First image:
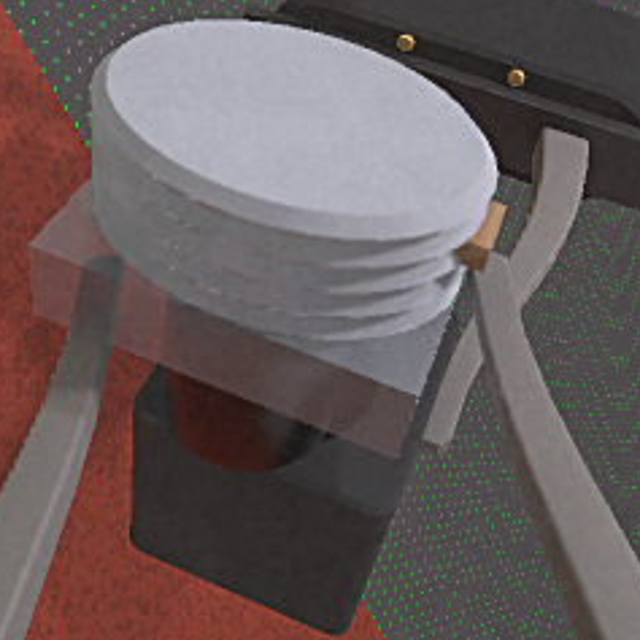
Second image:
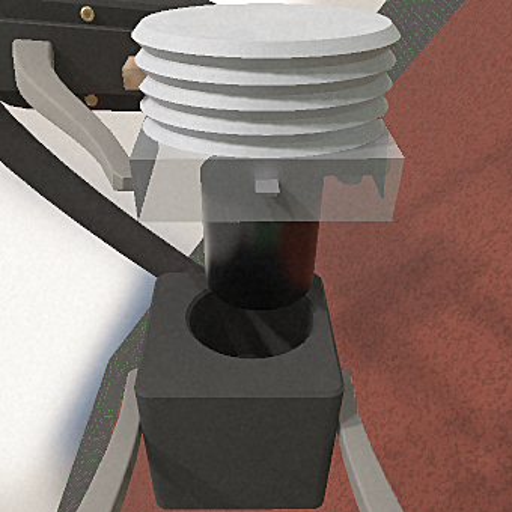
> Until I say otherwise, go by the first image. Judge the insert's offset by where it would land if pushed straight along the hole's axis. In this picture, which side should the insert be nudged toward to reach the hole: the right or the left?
It should be nudged toward the right.
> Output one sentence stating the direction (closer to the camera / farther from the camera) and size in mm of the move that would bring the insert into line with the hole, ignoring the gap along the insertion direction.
Move it 12.1 mm farther from the camera.
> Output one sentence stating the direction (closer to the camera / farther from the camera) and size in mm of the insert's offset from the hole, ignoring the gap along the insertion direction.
The insert is 12.1 mm closer to the camera.
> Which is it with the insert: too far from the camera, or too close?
Too close to the camera, 12.1 mm.
